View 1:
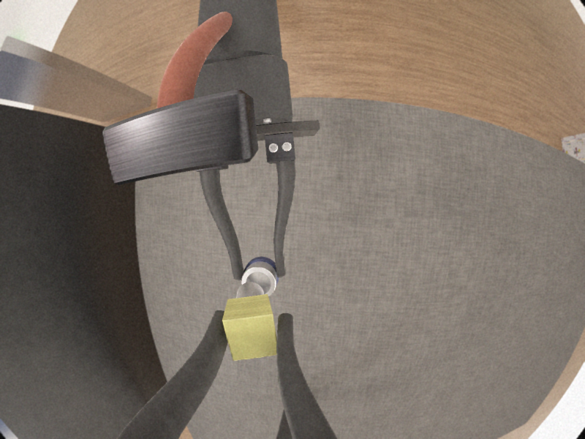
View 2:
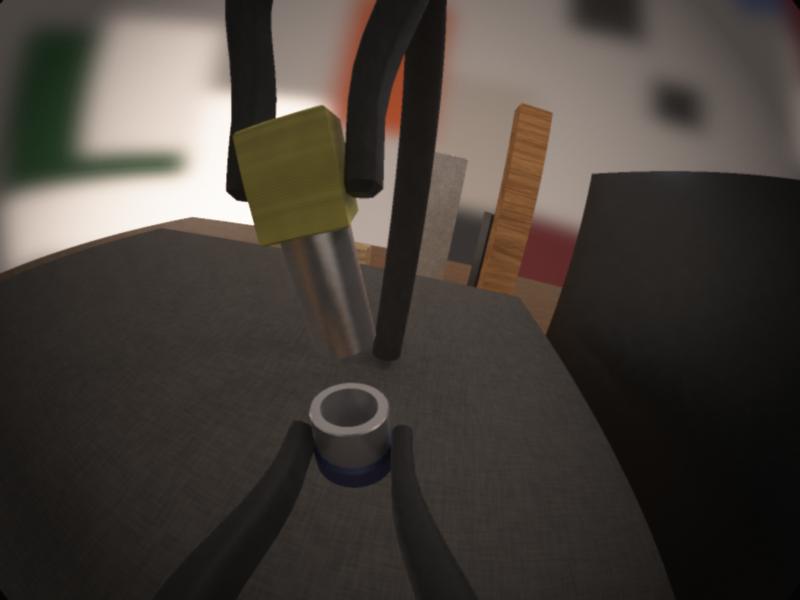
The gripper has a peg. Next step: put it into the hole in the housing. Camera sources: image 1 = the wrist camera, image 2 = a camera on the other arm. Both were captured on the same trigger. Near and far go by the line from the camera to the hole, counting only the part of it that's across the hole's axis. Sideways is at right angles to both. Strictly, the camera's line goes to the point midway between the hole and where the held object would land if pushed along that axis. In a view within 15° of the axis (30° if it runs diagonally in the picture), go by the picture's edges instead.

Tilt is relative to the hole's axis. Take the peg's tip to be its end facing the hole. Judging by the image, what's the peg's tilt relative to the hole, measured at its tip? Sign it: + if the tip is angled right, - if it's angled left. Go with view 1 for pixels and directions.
-7°

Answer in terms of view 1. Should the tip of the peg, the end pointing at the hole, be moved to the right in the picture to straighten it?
Yes

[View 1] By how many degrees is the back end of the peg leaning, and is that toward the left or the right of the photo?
7°, toward the right.

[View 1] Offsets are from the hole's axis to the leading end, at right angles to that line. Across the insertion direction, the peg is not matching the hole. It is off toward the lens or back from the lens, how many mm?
Toward the lens, 1.4 mm.

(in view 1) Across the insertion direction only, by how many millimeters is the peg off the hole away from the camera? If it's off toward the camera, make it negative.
-1.4 mm

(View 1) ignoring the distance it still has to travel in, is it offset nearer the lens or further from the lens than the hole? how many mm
nearer the lens, 1.4 mm

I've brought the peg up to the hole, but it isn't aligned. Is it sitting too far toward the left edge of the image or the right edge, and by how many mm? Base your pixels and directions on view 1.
The left edge, 2.0 mm

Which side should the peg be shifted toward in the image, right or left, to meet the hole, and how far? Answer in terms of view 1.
Right, 2.0 mm

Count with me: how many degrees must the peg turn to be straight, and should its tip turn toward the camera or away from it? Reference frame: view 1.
8 degrees, toward the camera.

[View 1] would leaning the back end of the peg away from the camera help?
yes

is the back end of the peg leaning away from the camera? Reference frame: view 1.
no
